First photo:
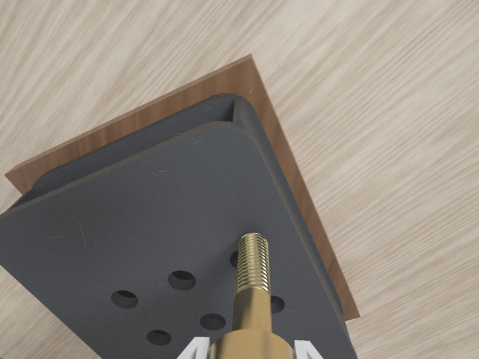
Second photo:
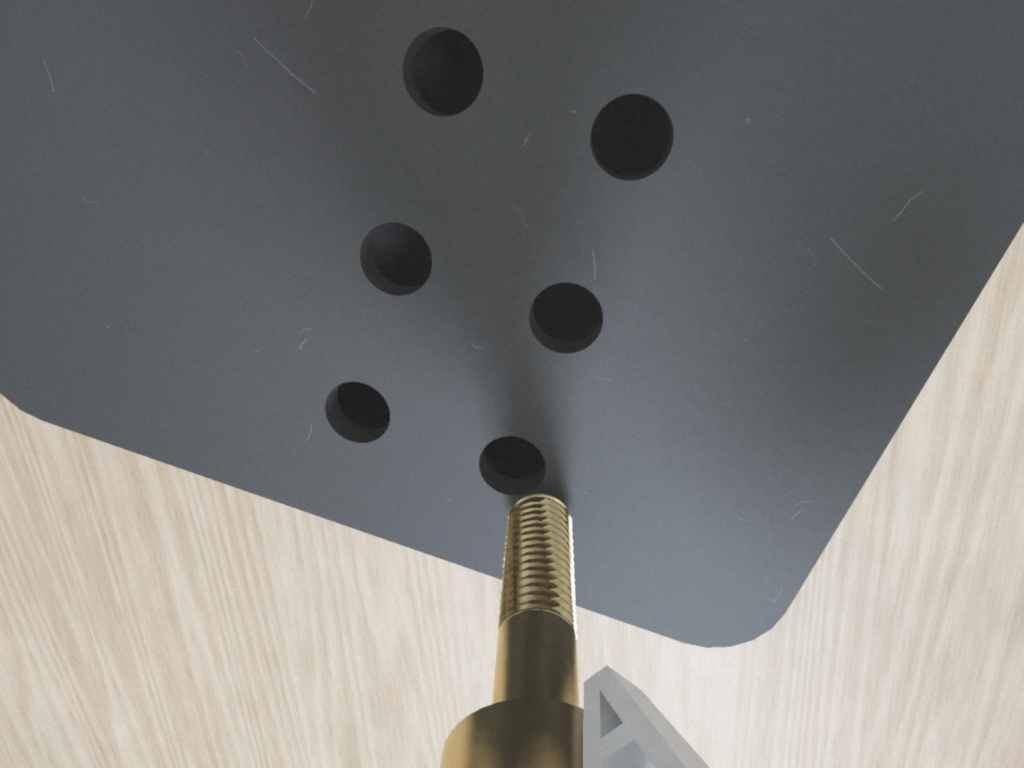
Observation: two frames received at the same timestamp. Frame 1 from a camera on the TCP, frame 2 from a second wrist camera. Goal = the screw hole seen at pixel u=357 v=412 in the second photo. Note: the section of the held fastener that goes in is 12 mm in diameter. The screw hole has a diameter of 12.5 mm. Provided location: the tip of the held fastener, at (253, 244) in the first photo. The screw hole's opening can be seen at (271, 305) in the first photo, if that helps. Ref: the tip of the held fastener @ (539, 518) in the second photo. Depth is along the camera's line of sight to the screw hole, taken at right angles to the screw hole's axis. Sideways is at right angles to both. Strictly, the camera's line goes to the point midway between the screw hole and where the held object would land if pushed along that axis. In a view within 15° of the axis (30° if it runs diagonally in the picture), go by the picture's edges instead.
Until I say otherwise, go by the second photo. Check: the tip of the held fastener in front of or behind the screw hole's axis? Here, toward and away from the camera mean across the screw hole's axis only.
behind
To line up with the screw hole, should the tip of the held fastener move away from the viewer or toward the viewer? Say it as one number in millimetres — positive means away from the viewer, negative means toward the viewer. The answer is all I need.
-3.9
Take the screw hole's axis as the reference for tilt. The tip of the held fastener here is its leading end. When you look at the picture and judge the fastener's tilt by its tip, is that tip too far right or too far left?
The tip is too far left.
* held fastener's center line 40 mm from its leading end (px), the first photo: (252, 324)
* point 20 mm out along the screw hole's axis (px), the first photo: (274, 345)
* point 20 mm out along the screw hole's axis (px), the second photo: (316, 464)
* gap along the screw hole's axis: 2.0 mm
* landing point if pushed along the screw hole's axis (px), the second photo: (540, 512)
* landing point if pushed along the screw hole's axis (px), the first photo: (253, 240)
